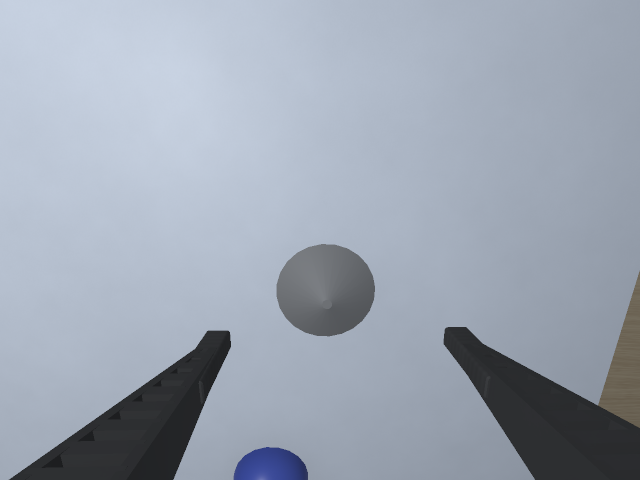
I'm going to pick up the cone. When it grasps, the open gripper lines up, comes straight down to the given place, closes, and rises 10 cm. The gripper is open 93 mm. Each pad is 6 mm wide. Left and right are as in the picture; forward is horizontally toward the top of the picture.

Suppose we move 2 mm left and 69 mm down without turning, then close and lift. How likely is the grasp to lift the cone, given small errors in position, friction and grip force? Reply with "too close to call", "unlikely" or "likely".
unlikely

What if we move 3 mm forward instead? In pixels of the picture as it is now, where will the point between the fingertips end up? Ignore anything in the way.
[338, 331]

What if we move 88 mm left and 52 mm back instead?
[149, 439]

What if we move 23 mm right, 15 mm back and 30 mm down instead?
[374, 330]

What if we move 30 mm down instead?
[333, 306]

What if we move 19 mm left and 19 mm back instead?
[295, 375]

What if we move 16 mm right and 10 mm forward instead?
[375, 316]

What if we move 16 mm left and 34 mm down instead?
[304, 303]

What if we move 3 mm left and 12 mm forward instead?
[332, 312]
